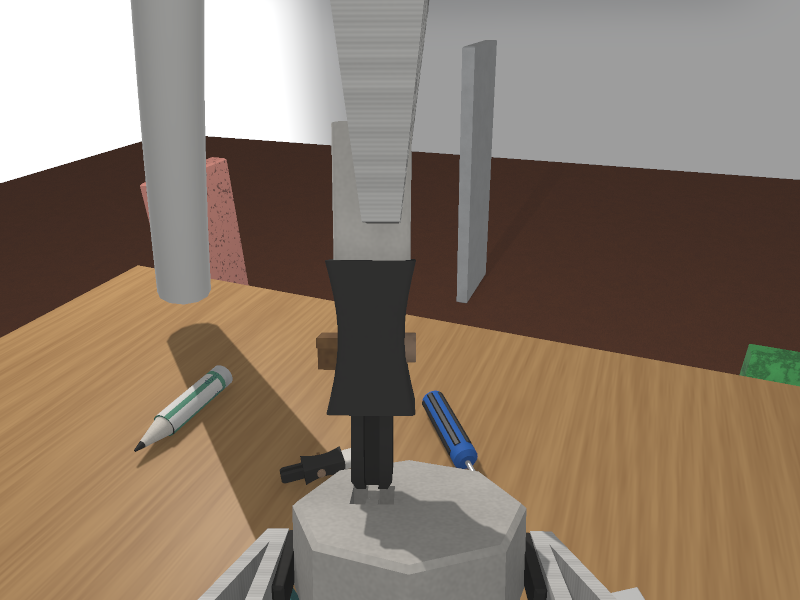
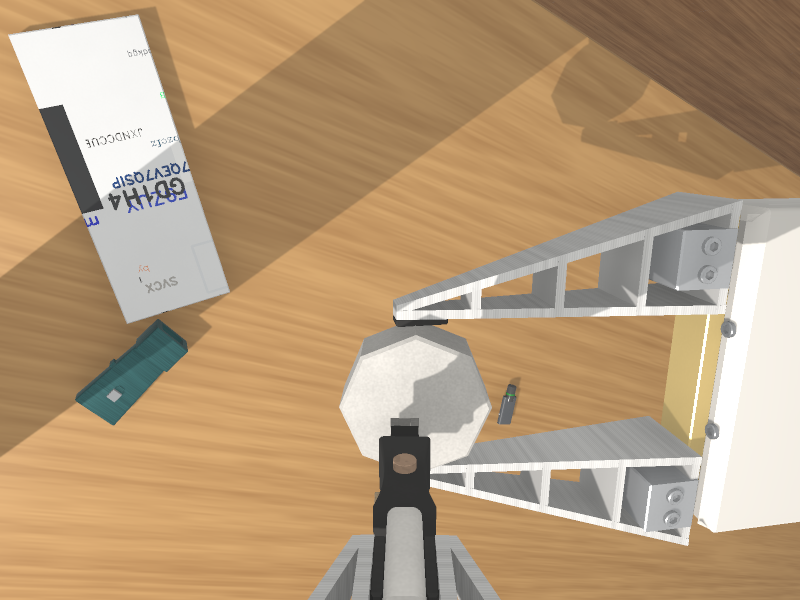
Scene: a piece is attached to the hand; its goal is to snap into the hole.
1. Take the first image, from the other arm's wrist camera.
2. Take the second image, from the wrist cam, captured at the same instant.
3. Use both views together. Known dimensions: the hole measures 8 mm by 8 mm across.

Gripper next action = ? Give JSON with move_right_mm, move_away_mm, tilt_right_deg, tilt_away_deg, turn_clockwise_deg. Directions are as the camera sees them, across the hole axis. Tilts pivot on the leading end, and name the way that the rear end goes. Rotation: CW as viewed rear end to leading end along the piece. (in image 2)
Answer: {"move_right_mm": 0.0, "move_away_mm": 0.0, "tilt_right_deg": 0, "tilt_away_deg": 0, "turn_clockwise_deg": 0}
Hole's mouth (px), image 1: (373,494)
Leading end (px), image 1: (373,482)
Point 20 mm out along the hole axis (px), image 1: (372,390)
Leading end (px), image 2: (404,435)
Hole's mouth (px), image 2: (404,430)
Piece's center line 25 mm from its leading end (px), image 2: (404,488)
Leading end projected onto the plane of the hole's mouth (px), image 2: (404,430)
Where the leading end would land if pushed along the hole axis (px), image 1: (373,494)
